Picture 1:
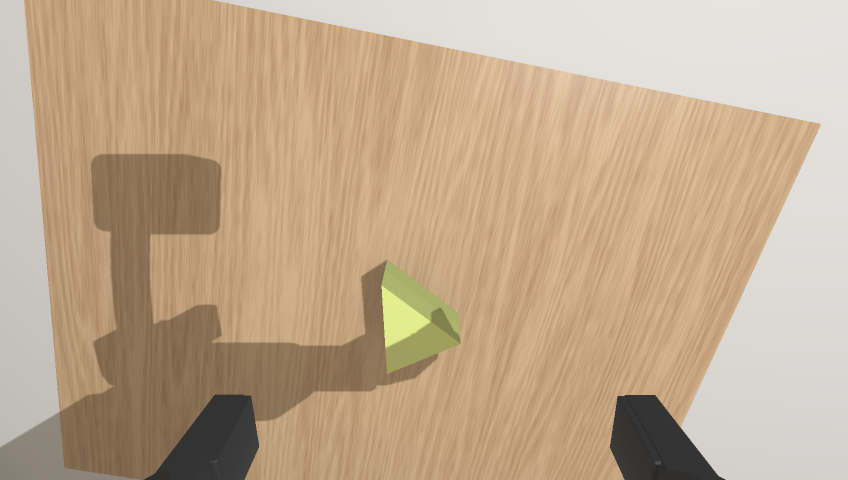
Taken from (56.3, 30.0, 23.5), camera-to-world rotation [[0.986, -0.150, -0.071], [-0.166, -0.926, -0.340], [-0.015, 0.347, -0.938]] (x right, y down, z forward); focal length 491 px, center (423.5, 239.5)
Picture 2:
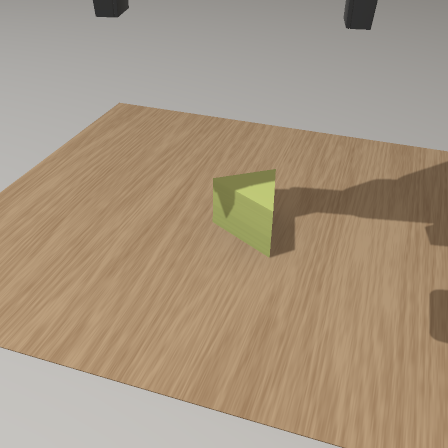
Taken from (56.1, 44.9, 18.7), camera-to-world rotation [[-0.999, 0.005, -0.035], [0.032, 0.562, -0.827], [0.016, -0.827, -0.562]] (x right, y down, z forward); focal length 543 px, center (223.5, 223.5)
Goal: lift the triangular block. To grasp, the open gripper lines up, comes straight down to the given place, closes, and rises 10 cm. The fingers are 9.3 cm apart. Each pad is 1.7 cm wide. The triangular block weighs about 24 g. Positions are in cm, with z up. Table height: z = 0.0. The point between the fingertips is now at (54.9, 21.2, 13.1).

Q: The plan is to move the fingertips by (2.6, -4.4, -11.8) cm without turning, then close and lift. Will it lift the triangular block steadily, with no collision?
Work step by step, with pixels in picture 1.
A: Open fingertips: (406, 324) and (588, 323)
Their height above the table: 1.3 cm
Way in: a finger hits the triangular block at (402, 357).
Answer: No

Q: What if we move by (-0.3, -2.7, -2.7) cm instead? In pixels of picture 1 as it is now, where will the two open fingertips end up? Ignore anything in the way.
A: (296, 429) and (577, 430)

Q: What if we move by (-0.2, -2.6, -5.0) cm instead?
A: (315, 385) and (564, 385)

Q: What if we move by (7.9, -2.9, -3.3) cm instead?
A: (542, 392) and (825, 392)

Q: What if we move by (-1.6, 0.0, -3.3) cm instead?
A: (243, 356) and (528, 356)
